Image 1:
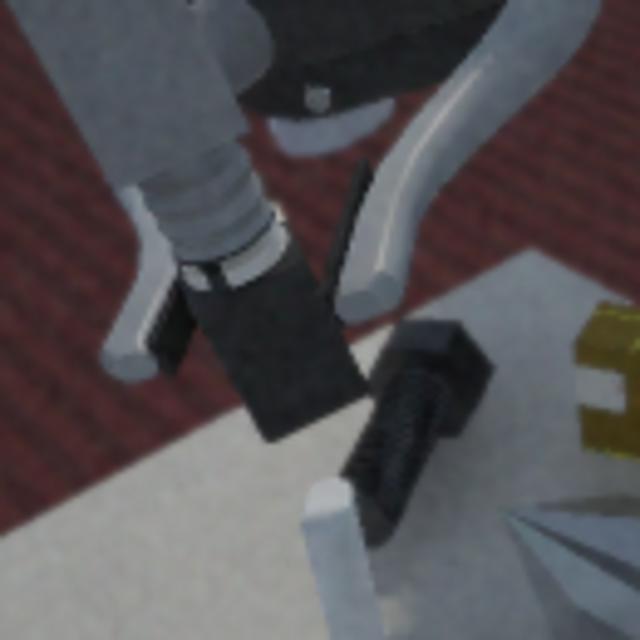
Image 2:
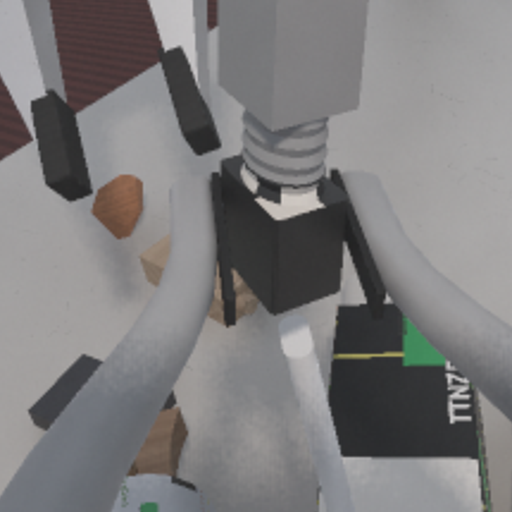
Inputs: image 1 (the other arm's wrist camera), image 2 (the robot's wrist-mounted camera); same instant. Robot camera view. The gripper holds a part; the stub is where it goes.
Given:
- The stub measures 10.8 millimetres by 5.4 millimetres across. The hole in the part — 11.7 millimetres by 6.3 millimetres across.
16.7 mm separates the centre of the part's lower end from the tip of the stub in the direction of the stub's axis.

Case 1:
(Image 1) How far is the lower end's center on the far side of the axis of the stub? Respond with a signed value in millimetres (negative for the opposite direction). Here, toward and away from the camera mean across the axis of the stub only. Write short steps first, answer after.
Image 1: lower end at (304, 385), stub at (326, 507)
Image 2: lower end at (277, 270), stub at (295, 335)
Let g be the gap along the axis, d the offset away from image 1's camera, and s the offset to the right in image 1
s ≈ 0.9 mm
In image 1 it looks 14.3 mm out along the axis: 0.75 g + 0.66 d = 14.3
In image 2 it looks 10.6 mm out along the axis: 0.74 g - 0.64 d - 0.18 s = 10.6
Solving: g = 16.8 mm, d = 2.6 mm
Answer: 2.6
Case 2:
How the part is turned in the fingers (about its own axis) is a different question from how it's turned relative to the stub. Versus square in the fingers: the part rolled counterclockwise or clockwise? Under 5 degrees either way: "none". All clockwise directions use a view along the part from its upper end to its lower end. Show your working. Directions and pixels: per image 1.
Across its lower end, its midline runs from (253, 410) to (355, 360)
Square in the fingers, that would run from (253, 398) to (356, 371)
So it's rolled about 23° counterclockwise
Answer: Counterclockwise
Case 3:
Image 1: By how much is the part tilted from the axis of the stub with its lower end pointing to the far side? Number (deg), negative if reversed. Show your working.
If it were straight, the part would be seen about 54° from end-on
It's seen about 62° from end-on
Its upper end leans 62 - 54 = 8° to the far side, so its lower end points to the near side
Answer: -8
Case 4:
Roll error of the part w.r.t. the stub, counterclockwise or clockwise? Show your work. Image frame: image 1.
Across its lower end, its midline runs from (253, 410) to (355, 360)
Matched to the stub, that would run from (253, 398) to (356, 371)
So it's rolled about 23° counterclockwise
Answer: Counterclockwise
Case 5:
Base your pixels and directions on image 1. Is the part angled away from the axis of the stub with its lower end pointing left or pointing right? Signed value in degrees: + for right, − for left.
12
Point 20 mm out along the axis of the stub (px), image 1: (294, 377)
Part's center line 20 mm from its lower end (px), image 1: (227, 239)
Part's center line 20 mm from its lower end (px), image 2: (282, 167)
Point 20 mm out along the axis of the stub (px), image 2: (271, 244)
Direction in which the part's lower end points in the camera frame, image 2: [0.00, 0.90, 0.43]
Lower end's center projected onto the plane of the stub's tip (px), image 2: (297, 346)
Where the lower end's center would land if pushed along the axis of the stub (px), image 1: (330, 492)
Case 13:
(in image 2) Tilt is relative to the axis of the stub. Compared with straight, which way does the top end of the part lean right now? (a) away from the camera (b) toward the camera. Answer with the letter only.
b
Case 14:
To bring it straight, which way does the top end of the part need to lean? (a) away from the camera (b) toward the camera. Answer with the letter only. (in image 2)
a
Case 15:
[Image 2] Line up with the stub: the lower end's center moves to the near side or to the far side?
Far side
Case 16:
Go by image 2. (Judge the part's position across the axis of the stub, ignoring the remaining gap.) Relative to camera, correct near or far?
Far
